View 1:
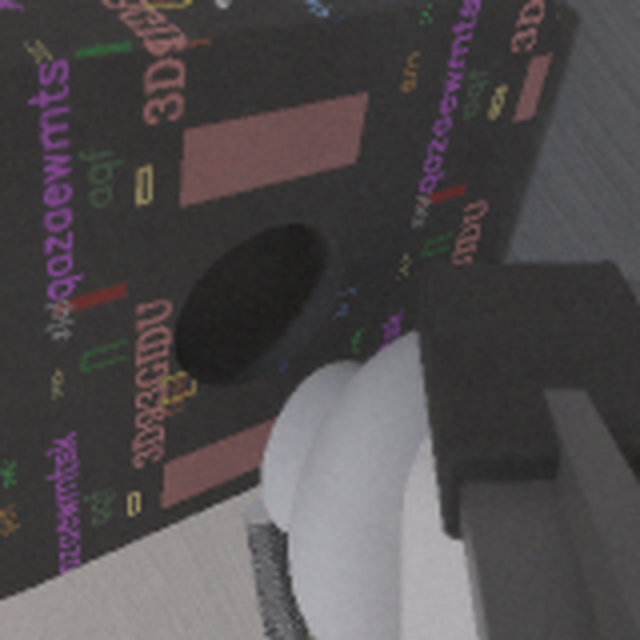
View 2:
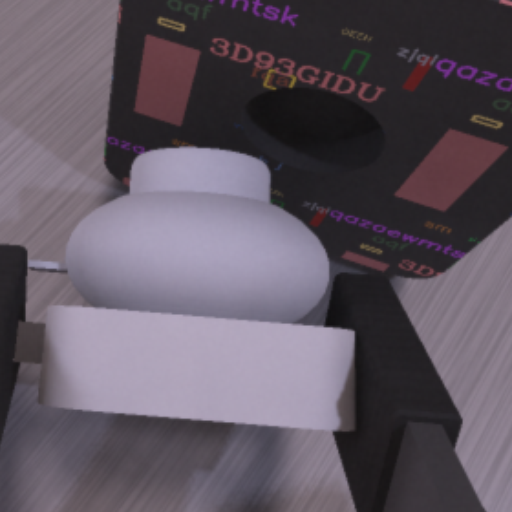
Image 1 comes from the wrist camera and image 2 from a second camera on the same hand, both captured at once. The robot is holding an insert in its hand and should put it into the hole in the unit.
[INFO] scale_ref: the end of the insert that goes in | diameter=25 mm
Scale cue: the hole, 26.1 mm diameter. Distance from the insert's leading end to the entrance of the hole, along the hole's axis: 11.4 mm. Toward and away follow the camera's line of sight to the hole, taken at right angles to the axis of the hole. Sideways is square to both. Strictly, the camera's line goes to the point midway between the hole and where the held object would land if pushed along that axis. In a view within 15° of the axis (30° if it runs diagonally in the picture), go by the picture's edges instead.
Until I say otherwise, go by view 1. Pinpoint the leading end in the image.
(319, 444)

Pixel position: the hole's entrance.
(262, 308)

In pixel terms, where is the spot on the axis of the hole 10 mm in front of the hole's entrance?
(305, 354)

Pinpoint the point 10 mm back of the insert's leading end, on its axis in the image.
(377, 470)

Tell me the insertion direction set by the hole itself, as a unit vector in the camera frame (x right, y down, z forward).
[-0.59, -0.57, 0.56]

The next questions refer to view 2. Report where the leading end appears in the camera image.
(200, 165)

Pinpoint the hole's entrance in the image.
(311, 132)

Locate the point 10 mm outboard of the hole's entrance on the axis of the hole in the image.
(300, 178)

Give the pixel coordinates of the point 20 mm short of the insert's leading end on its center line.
(194, 276)

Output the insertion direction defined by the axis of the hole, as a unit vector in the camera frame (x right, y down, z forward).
[0.32, -0.80, 0.51]

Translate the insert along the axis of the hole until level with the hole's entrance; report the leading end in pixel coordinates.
(216, 115)

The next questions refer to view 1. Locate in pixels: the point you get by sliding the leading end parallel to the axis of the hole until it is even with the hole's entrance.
(274, 391)

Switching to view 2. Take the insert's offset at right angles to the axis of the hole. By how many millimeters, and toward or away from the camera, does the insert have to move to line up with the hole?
2.7 mm toward the camera.

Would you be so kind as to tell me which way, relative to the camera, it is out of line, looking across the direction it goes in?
Away from the camera

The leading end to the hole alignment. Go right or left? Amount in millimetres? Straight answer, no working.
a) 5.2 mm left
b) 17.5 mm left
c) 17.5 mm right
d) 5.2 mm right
c

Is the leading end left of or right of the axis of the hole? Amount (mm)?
17.5 mm left

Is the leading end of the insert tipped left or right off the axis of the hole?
Left

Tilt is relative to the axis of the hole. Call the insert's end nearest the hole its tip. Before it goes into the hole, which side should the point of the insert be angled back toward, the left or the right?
It should be angled back toward the right.

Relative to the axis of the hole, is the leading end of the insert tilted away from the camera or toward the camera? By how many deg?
16.4 degrees toward
